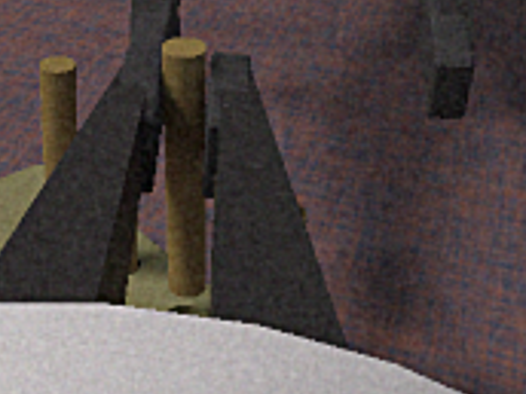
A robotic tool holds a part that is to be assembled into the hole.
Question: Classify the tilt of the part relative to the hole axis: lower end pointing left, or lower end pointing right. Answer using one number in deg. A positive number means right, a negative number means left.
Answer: 3
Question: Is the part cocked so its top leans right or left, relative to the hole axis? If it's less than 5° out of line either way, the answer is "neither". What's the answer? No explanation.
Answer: neither
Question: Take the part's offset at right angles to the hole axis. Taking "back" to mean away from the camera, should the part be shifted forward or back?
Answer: forward
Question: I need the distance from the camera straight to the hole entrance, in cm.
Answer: 15.9 cm
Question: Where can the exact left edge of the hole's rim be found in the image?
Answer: [164, 318]
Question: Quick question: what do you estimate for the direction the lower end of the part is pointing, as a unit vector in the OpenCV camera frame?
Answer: [0.03, 0.86, 0.51]
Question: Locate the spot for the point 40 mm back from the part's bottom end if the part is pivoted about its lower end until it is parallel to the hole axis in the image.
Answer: [199, 69]
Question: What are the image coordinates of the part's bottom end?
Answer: [187, 285]
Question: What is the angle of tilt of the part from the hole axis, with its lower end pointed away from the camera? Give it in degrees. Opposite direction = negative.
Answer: 0
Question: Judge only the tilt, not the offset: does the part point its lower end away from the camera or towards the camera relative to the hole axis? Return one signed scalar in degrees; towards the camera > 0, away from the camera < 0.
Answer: 0
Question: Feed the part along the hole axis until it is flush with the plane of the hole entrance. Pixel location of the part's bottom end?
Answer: [186, 314]
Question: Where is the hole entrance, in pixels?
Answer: [186, 319]
